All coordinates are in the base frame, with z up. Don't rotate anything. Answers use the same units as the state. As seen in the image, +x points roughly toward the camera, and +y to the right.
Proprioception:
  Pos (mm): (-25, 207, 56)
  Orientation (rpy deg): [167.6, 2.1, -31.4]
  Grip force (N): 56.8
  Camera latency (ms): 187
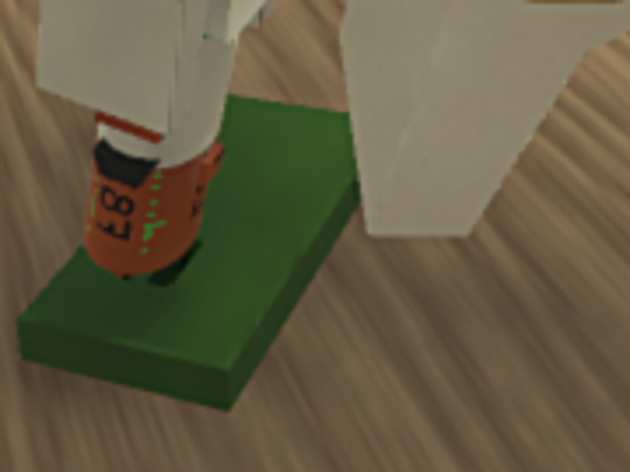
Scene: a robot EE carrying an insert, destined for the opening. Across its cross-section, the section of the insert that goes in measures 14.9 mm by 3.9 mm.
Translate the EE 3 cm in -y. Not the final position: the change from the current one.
(0, -30, 0)
